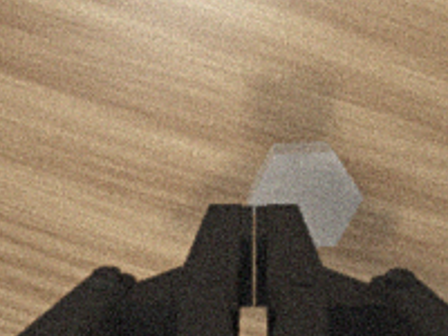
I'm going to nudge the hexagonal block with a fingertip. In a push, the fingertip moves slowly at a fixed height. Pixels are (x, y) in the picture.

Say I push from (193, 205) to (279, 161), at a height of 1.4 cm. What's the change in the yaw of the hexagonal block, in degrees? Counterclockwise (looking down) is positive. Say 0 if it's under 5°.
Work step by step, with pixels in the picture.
In the picture, it goes mostly right.
The center of mass is at (303, 194). Projected to the push's height, it's at (304, 198).
The push's line passes above the center of mass.
Pushing right, above the center of mass, turns it clockwise.
Answer: -32
